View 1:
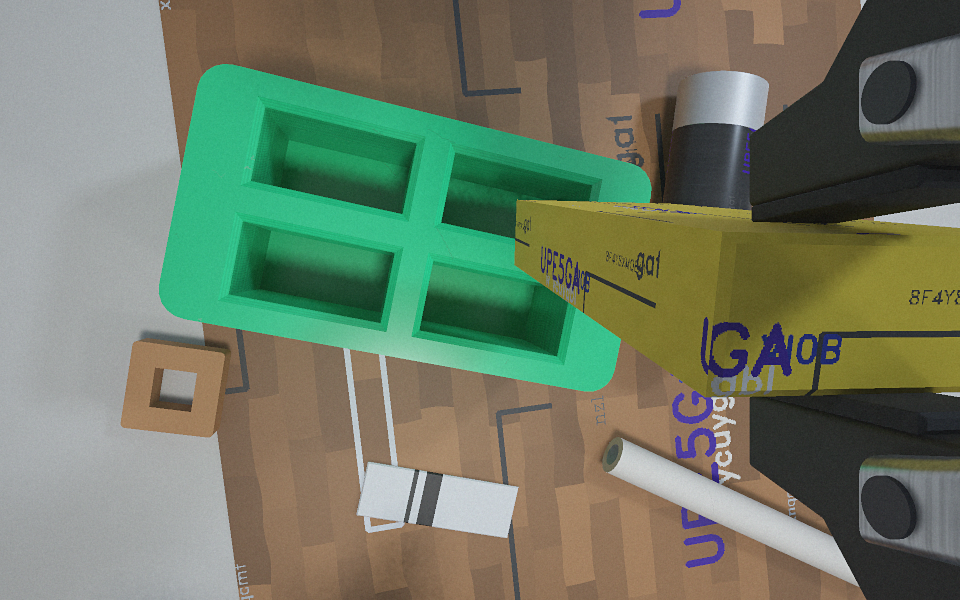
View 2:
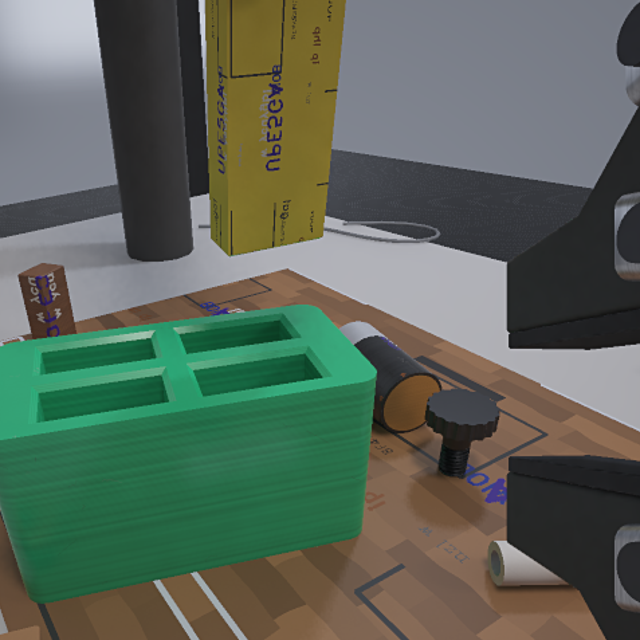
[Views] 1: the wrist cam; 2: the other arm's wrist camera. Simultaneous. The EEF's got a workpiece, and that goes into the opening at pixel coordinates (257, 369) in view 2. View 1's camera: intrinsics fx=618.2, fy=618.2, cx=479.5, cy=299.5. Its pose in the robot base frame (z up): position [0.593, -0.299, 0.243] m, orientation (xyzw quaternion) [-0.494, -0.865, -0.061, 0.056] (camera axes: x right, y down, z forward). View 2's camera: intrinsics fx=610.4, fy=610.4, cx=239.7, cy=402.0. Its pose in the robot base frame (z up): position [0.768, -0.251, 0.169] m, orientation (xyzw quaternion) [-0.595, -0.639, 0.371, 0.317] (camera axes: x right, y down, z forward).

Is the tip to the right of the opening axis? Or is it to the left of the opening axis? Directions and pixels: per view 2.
Right

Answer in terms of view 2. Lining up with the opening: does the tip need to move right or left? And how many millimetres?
Left, 4 mm

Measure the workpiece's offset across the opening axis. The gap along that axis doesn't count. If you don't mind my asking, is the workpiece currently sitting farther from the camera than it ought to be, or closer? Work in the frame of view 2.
farther

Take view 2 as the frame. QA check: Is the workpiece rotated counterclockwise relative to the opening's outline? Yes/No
Yes

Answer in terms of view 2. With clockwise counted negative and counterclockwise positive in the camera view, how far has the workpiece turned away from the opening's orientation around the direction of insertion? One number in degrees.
+11°

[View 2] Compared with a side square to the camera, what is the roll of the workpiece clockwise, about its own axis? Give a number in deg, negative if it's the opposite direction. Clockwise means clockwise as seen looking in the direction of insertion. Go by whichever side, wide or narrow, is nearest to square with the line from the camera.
-28

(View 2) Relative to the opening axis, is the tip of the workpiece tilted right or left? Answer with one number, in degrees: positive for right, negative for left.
-3

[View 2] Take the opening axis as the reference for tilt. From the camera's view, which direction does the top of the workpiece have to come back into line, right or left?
Left

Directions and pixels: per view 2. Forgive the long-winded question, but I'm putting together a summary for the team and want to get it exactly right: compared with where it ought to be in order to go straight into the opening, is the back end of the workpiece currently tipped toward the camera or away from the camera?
Toward

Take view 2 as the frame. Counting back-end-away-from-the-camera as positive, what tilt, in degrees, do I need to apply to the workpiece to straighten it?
8 degrees
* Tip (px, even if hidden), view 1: (591, 233)
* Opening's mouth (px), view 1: (497, 310)
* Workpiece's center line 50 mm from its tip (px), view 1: (696, 261)
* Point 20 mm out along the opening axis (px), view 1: (512, 315)
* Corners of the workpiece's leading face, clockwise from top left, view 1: (519, 203), (664, 207), (659, 262), (517, 260)
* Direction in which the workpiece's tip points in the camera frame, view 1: [-0.14, -0.19, 0.97]
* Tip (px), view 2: (266, 240)
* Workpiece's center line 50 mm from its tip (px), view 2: (272, 77)
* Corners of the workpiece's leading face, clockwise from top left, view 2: (214, 241), (300, 224), (319, 238), (229, 256)
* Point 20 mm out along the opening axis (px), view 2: (255, 315)
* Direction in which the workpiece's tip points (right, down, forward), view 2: [-0.01, 0.77, 0.63]
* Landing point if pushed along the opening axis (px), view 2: (268, 338)
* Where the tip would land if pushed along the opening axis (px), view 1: (548, 240)

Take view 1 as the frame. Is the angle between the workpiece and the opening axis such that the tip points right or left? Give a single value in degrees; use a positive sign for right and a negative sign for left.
+1

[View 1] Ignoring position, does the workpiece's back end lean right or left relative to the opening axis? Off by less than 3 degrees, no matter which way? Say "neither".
neither

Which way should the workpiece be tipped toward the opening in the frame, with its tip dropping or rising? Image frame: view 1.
dropping

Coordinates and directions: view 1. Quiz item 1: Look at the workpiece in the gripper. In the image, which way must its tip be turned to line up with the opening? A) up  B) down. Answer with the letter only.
B

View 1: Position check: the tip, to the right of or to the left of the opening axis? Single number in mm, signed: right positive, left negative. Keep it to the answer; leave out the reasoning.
+15
